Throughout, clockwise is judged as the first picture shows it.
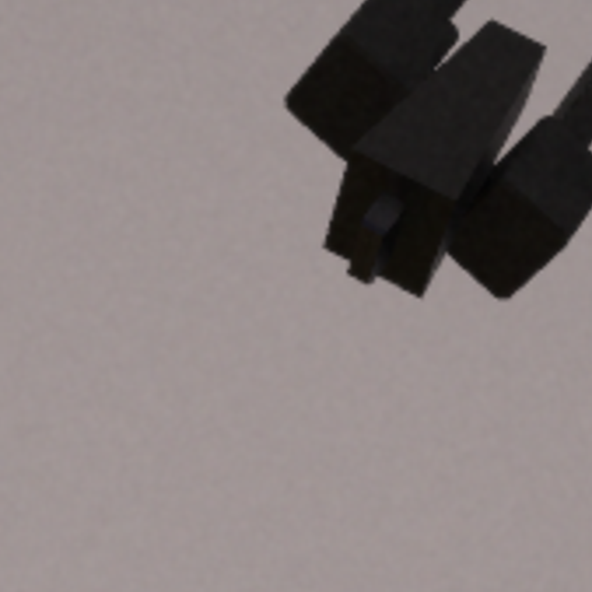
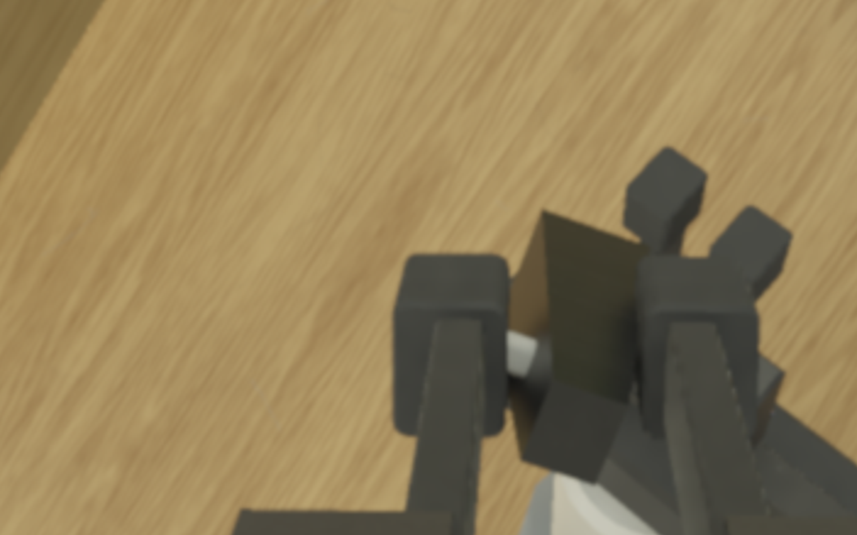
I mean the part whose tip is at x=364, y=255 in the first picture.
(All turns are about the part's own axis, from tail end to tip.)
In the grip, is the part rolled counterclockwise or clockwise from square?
counterclockwise
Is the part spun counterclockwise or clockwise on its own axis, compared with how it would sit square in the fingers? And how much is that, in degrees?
19° counterclockwise
